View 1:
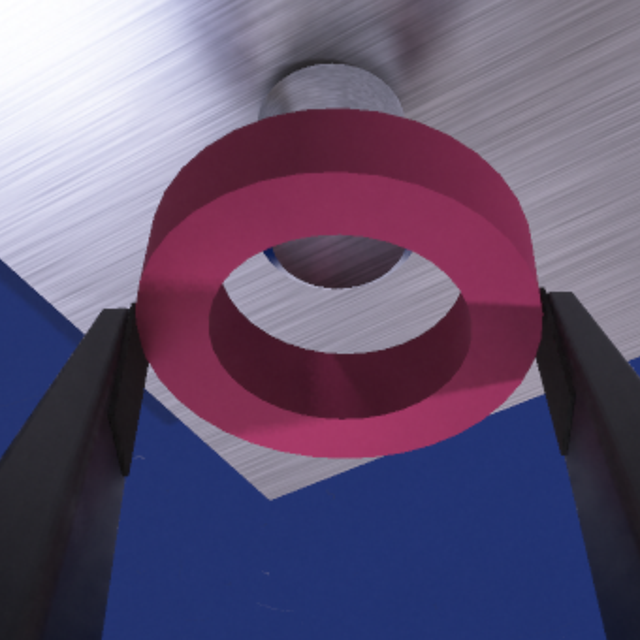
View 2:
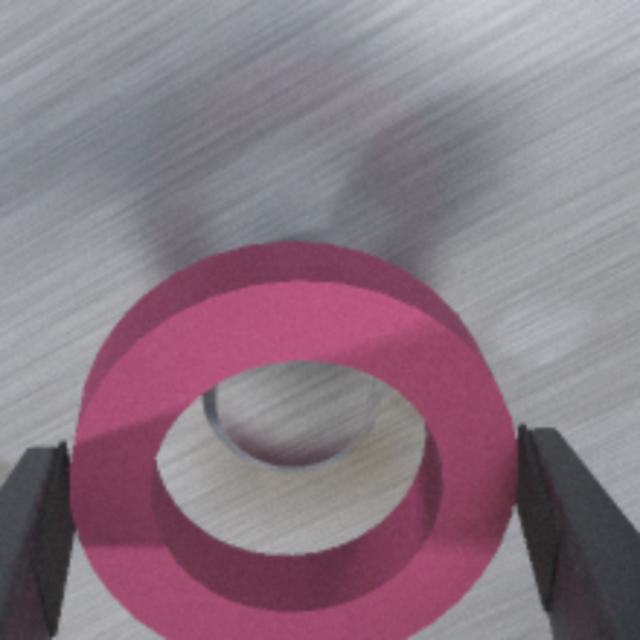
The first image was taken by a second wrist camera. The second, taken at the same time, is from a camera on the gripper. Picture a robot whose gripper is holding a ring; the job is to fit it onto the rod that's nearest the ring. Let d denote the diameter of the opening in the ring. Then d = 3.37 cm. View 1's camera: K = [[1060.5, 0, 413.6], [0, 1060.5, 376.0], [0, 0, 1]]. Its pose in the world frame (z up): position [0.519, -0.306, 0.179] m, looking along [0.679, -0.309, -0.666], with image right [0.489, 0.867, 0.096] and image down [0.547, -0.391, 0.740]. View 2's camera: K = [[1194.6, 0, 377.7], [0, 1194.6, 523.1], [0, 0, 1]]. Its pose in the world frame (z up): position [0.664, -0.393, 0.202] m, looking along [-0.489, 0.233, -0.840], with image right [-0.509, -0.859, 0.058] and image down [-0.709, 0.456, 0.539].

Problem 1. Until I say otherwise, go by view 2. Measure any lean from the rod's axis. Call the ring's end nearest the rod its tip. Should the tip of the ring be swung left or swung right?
It should be swung right.
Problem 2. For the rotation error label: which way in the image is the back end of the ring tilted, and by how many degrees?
Right, 4°
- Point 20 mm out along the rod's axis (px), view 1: (347, 339)
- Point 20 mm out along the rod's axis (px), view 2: (291, 480)
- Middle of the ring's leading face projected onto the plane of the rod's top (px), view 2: (291, 412)
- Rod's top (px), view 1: (340, 238)
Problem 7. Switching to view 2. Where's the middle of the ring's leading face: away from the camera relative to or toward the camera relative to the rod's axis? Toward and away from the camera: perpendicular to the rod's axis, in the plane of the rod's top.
Away
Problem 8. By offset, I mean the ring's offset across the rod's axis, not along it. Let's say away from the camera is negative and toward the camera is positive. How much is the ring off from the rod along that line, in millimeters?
-1 mm
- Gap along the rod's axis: 8 mm
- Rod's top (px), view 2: (292, 401)
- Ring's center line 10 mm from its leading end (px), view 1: (341, 321)
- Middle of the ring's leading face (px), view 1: (343, 269)
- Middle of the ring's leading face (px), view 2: (291, 442)
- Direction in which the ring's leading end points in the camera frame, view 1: [-0.02, -0.74, 0.67]
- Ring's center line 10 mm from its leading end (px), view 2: (297, 483)
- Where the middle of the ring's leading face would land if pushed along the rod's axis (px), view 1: (340, 230)
